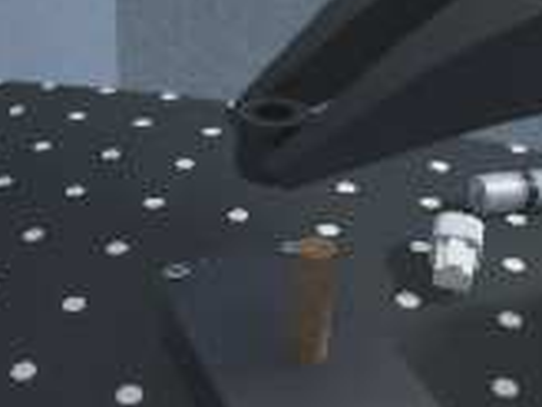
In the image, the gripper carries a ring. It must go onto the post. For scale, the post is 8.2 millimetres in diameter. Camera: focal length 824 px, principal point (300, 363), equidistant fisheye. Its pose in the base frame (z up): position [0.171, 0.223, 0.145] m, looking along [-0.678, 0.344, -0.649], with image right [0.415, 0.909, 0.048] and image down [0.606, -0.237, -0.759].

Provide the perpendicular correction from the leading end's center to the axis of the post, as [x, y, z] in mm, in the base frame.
[32.3, -3.2, 0.0]

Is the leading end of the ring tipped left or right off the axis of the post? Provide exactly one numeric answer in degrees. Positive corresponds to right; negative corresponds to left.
0

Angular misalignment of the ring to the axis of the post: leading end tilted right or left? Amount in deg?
0 deg

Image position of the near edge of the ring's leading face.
(270, 186)

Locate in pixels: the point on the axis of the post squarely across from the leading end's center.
(317, 237)

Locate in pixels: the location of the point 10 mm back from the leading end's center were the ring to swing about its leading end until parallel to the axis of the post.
(273, 132)

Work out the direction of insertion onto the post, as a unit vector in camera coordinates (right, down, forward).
[-0.05, 0.76, 0.65]

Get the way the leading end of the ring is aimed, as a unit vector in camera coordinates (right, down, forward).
[-0.05, 0.76, 0.65]

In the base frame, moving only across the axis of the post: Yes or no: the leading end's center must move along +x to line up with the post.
Yes

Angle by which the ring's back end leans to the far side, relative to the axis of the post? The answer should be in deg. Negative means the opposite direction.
0

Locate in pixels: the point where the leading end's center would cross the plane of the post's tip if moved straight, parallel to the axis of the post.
(271, 178)

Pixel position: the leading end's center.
(271, 169)

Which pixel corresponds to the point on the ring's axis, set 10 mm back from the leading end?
(273, 132)

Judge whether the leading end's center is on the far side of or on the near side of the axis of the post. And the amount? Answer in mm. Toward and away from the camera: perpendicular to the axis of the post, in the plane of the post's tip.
30.5 mm to the far side

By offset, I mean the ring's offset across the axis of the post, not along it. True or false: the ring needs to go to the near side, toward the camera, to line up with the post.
True

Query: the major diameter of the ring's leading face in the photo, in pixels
73

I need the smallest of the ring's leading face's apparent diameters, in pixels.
33

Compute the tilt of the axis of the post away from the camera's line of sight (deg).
58

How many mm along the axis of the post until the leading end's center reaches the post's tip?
2.5 mm

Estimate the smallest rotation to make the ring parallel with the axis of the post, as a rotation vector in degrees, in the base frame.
[0, 0, 0]

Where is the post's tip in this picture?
(316, 246)
